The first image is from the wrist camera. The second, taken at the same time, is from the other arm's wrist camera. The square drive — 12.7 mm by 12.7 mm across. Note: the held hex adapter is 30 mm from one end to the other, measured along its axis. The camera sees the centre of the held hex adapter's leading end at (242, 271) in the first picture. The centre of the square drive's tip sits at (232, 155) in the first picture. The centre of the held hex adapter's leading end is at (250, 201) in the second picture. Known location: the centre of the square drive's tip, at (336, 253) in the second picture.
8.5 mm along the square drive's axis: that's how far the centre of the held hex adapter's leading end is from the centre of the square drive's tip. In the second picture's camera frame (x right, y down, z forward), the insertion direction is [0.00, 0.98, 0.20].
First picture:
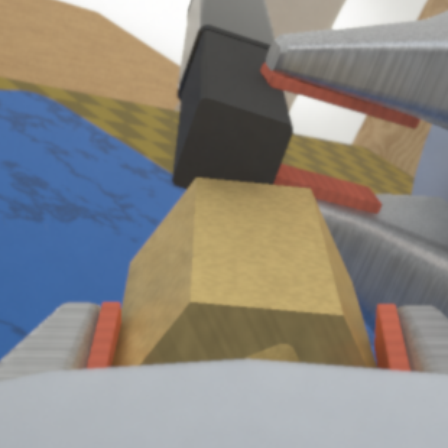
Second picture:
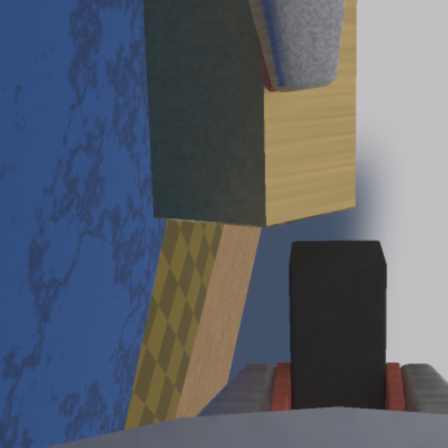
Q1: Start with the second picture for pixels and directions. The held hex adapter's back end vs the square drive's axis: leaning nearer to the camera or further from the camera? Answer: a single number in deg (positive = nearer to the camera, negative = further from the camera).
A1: 0
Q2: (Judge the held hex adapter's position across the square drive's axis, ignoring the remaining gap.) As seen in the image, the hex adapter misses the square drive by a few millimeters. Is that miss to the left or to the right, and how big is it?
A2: To the left, 11.2 mm
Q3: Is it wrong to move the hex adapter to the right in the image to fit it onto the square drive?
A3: No
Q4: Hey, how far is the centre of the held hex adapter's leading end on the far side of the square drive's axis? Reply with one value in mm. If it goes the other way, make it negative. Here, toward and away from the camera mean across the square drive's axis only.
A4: -4.4
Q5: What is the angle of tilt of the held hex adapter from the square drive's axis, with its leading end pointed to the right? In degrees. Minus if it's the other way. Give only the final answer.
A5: 0
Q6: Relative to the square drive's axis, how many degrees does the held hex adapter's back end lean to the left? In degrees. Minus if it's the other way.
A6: 0
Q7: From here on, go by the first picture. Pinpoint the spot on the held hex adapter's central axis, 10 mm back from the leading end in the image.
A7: (244, 313)
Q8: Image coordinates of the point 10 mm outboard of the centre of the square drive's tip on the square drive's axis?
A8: (234, 186)
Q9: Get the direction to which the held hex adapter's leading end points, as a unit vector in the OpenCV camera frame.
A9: [-0.04, -0.28, 0.96]
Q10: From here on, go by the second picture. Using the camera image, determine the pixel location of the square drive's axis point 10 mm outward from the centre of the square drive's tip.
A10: (336, 181)
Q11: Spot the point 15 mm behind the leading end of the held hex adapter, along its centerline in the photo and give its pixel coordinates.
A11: (248, 82)
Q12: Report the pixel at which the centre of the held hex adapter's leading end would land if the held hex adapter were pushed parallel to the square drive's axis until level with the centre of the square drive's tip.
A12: (252, 265)
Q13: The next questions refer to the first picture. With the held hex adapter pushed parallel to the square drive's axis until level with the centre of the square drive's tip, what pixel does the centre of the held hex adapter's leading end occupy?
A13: (240, 240)
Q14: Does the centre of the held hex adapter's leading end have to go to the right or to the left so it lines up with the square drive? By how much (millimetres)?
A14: 0.3 mm left
